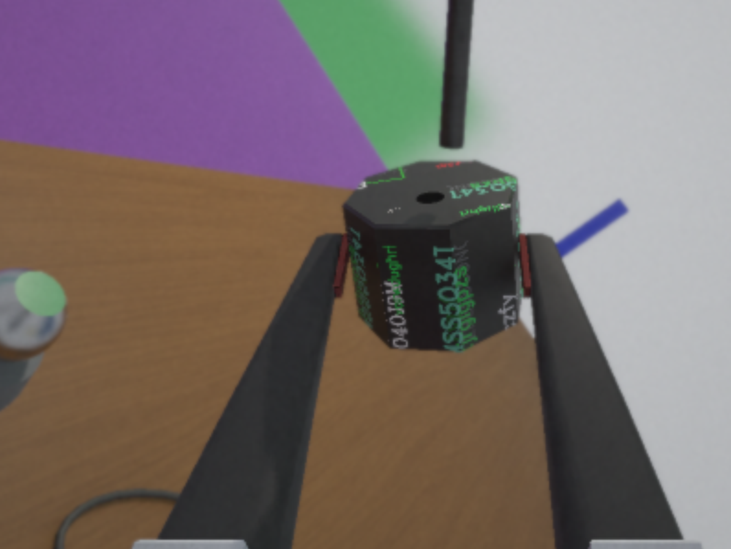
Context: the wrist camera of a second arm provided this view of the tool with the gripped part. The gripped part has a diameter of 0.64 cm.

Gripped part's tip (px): x=451, y=146
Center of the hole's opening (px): x=430, y=197
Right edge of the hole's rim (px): x=444, y=196
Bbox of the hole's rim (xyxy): [415, 191, 444, 203]
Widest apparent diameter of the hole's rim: 29 px
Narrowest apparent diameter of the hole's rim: 12 px
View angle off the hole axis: 66.9°
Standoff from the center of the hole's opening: 1.1 cm
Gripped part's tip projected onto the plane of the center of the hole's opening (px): x=454, y=187

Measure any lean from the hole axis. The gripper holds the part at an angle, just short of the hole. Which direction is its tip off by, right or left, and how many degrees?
Left, 8.8 degrees

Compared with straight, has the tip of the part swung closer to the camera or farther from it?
closer

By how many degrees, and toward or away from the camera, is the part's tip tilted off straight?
4.3 degrees, toward the camera.

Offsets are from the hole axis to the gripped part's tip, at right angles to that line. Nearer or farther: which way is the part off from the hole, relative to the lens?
Farther

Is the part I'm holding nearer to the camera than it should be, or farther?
It's farther than it should be.
